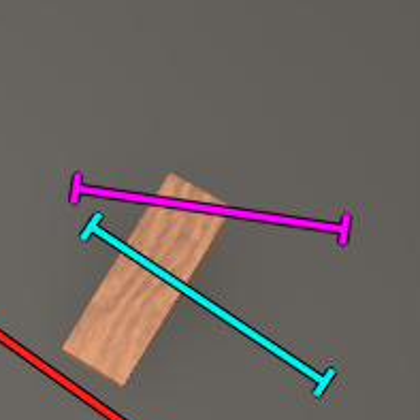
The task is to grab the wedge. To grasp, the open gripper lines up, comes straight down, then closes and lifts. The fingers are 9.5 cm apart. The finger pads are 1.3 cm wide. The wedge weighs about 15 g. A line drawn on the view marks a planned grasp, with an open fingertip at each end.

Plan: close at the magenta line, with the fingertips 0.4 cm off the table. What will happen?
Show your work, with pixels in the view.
Open fingertips: (75, 188) and (344, 229)
Way in: clear.
The fingers overlap it by 2.4 cm from their tips.
They only catch its edge, so the first finger pushes it aside.
Answer: A finger catches its edge, and pushes it aside.
